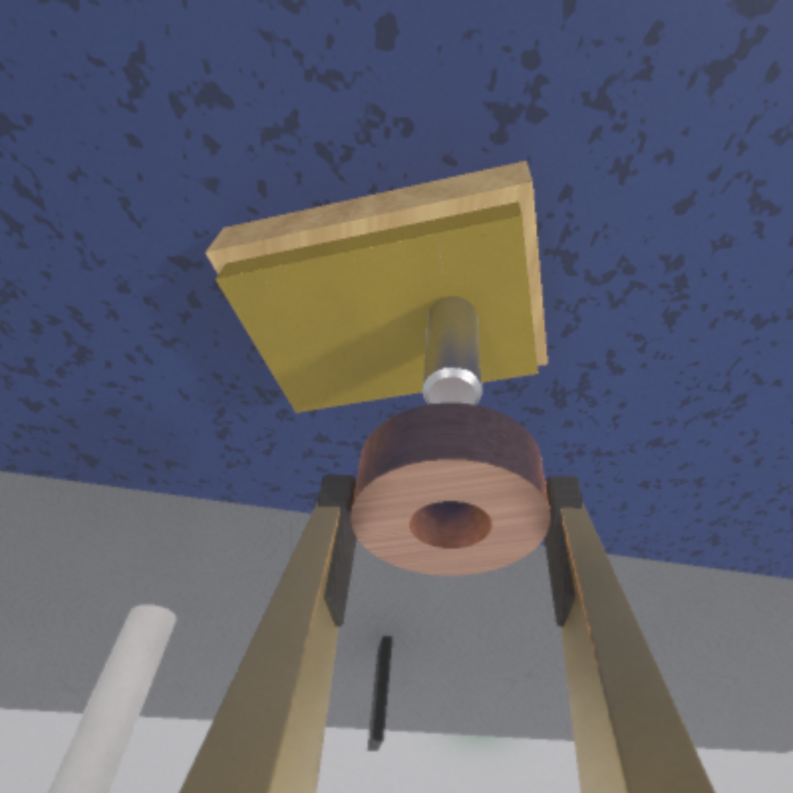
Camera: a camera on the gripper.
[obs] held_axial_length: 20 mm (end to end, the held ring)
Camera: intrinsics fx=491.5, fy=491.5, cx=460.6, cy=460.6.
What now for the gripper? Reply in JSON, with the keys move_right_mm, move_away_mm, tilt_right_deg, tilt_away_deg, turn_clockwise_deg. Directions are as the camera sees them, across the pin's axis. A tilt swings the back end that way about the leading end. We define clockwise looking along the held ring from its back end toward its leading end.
{"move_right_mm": 0.2, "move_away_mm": 0.3, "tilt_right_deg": 0, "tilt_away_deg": 0, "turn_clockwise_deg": 0}
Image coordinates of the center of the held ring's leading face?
[451, 469]
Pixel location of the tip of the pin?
[452, 395]
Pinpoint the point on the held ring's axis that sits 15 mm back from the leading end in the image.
[450, 510]
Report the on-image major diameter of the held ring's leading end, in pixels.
181
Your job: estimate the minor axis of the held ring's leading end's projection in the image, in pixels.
119
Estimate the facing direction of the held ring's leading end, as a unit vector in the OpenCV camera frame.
[-0.01, -0.74, 0.67]
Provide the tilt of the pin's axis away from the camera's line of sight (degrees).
40.2
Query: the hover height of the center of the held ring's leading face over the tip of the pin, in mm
33.8
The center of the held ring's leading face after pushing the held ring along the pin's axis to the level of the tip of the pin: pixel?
[451, 395]
